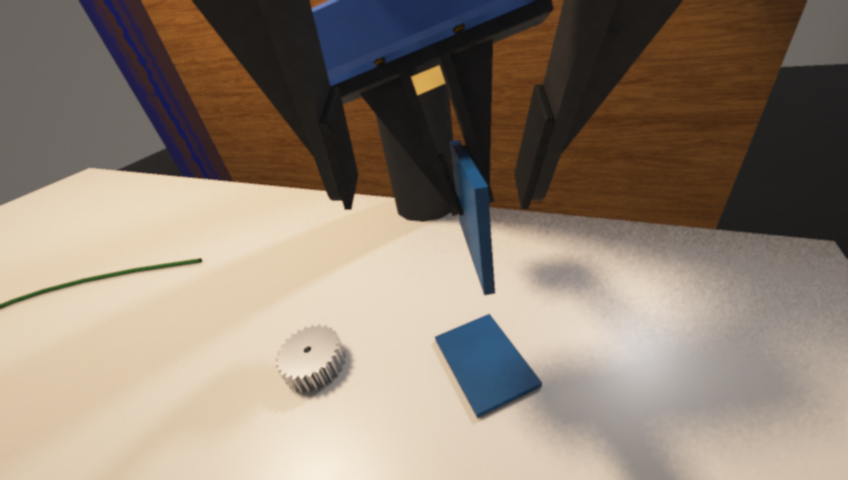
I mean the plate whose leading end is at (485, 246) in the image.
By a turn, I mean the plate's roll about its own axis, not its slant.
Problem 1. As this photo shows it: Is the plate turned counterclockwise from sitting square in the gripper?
no
